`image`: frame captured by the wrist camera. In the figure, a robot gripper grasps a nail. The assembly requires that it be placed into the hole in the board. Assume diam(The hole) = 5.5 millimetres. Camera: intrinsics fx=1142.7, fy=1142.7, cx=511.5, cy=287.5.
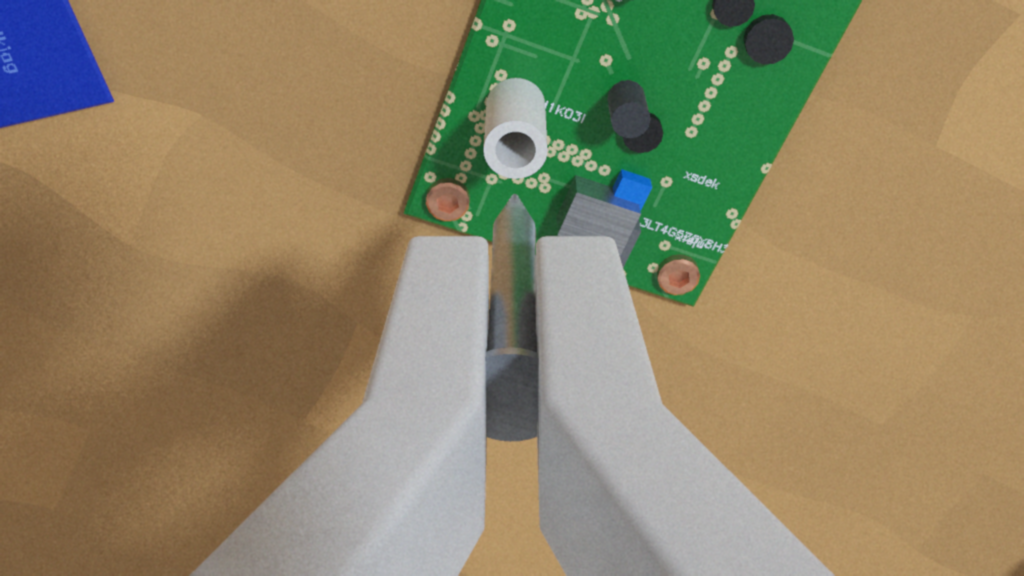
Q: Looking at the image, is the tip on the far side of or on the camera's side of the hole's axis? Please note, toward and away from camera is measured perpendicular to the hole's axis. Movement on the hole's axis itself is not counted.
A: far side

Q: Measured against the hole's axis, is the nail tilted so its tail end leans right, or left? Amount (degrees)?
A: 1 degree left

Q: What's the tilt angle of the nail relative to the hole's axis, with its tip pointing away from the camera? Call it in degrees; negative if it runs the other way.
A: -2

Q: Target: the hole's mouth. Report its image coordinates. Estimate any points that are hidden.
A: (515, 150)

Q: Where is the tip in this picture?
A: (514, 196)

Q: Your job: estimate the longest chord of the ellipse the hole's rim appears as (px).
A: 41

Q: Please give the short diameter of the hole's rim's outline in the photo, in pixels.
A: 37

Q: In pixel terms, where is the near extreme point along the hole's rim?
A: (515, 131)

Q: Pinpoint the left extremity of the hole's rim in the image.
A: (495, 150)

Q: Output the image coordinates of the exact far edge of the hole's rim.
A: (515, 168)

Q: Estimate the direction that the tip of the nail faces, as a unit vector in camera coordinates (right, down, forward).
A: [0.01, -0.57, 0.82]

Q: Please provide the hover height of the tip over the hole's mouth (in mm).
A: 9.9

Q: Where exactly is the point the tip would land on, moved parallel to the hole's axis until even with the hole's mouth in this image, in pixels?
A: (514, 162)
